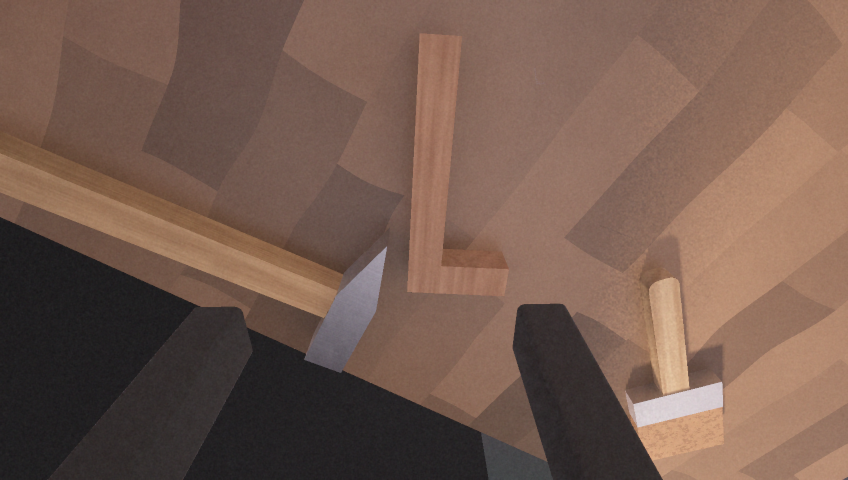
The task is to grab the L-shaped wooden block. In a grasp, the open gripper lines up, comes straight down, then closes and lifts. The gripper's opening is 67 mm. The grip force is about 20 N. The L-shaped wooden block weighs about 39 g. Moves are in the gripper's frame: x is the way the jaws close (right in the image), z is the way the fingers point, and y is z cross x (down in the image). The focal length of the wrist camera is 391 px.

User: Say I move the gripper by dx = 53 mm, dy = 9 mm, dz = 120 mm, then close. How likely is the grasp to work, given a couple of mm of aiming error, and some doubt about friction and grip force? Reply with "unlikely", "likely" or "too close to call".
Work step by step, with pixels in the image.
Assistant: Open fingertips: (437, 196) and (561, 195)
Their height above the table: 11 mm
Way in: a finger hits the L-shaped wooden block at (435, 190).
Answer: unlikely
